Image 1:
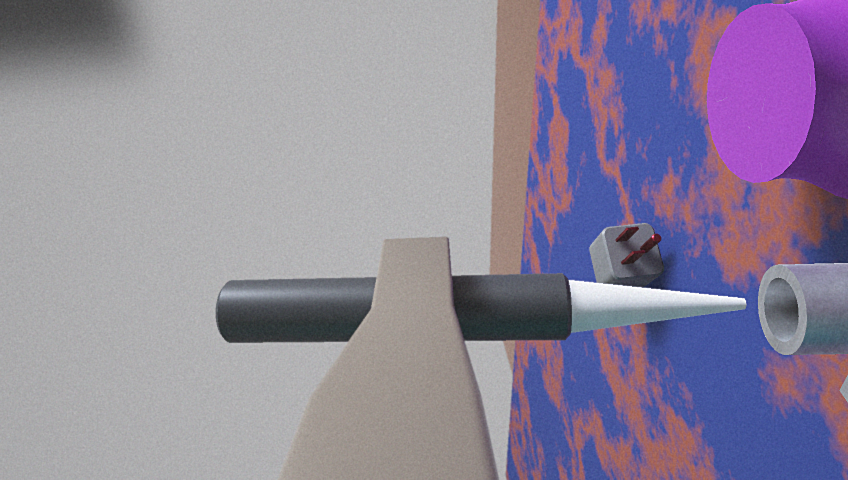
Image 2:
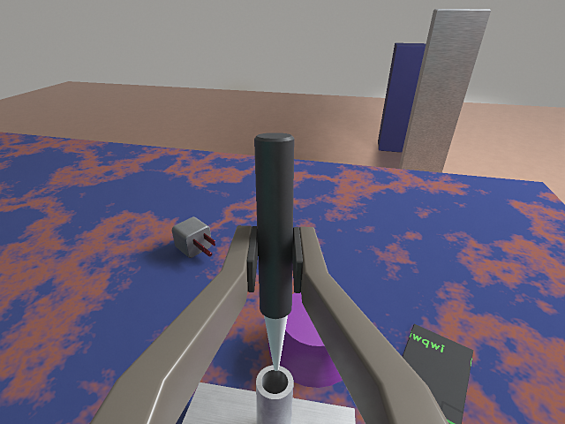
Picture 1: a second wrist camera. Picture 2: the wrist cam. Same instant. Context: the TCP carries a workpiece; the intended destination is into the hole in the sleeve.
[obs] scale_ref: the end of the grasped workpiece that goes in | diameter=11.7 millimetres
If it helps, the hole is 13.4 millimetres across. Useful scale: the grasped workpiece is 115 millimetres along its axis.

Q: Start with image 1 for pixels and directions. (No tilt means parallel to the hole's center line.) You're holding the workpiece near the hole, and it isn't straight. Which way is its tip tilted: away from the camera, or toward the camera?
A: toward
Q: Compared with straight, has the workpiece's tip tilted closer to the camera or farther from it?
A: Closer to the camera.
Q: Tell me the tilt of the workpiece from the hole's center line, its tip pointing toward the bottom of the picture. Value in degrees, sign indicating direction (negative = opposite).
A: 0
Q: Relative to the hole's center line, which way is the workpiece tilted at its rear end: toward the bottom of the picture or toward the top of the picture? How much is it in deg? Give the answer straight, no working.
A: 0 deg
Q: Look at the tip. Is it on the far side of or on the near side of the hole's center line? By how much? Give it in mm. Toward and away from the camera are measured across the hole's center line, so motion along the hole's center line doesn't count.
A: Far side, 1 mm
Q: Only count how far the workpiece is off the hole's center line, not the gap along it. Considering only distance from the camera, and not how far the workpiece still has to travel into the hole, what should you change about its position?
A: Move it closer to the camera
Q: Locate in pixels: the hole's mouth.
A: (780, 309)
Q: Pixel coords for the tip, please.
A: (744, 303)
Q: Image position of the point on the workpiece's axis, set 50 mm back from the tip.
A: (507, 307)
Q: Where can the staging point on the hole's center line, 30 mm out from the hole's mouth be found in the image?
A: (636, 312)
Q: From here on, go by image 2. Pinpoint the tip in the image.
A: (276, 369)
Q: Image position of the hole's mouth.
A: (274, 381)
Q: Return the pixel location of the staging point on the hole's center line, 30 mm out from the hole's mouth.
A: (275, 337)
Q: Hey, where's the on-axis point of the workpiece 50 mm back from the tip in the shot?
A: (275, 285)
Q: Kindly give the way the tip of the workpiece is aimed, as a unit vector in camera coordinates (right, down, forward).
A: [0.01, 0.93, 0.37]
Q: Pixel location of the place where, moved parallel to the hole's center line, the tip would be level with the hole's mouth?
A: (276, 378)
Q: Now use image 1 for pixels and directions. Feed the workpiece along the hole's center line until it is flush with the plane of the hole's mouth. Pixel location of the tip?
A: (777, 303)
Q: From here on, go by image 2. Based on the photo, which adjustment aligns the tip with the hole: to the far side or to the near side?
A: Near side
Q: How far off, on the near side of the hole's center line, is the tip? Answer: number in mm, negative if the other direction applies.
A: -2
